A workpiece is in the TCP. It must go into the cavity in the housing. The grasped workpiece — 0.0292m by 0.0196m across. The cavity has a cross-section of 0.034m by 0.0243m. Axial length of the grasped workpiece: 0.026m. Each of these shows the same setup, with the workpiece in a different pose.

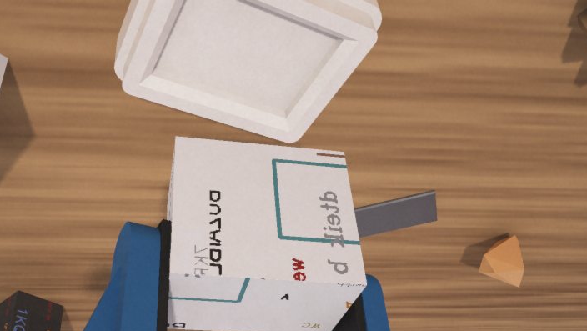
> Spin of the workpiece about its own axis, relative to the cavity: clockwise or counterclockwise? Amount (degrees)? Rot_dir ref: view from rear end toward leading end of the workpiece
16° counterclockwise
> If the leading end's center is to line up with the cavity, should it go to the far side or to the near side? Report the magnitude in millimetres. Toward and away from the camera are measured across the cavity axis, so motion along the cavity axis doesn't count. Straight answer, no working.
2.4 mm to the near side
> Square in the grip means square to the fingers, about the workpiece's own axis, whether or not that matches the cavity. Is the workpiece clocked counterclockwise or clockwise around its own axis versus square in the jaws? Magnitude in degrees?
16° counterclockwise

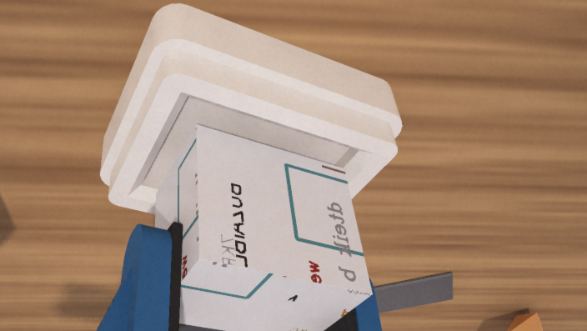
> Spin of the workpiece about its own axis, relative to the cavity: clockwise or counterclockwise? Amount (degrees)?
0°
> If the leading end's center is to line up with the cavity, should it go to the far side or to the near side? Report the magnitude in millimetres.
0.0 mm
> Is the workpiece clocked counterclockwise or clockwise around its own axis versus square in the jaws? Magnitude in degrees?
0°

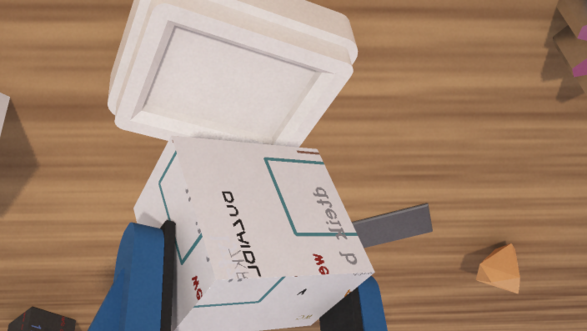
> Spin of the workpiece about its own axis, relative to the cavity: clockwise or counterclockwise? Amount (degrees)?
3° clockwise
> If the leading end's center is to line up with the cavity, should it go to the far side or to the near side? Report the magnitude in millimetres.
7.6 mm to the far side
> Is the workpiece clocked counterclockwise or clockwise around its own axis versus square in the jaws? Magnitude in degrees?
0°

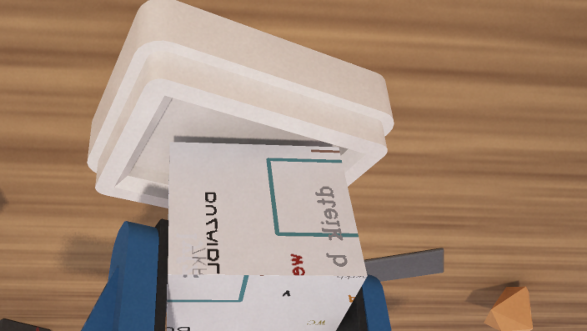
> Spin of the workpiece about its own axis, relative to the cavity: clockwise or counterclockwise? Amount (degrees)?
20° counterclockwise
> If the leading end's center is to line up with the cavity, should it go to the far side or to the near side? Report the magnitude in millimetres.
1.2 mm to the near side
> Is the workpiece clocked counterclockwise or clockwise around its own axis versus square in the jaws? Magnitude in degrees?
20° counterclockwise

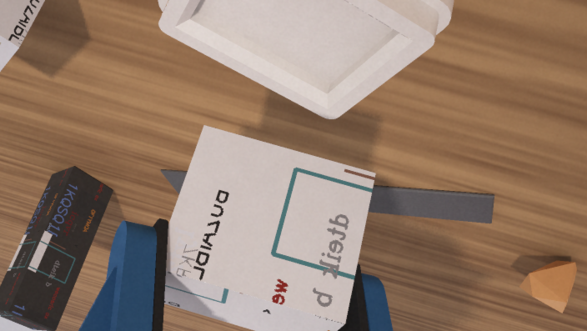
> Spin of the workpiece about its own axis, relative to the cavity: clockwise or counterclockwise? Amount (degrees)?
20° counterclockwise
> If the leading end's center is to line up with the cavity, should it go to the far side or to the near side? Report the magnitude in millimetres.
3.6 mm to the near side
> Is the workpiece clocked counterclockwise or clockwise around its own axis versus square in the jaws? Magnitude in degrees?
22° counterclockwise

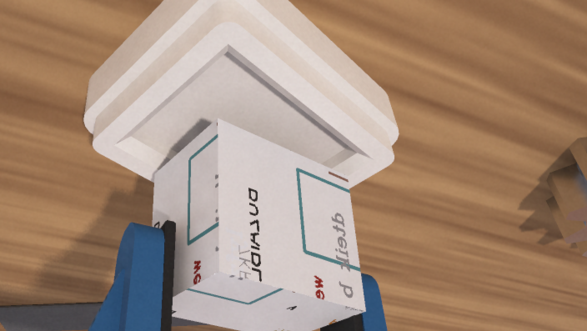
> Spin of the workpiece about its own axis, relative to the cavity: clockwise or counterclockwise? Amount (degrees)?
8° counterclockwise
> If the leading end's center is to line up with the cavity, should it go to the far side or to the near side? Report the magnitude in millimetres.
3.5 mm to the near side
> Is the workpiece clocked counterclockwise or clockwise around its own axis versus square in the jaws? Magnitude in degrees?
11° clockwise
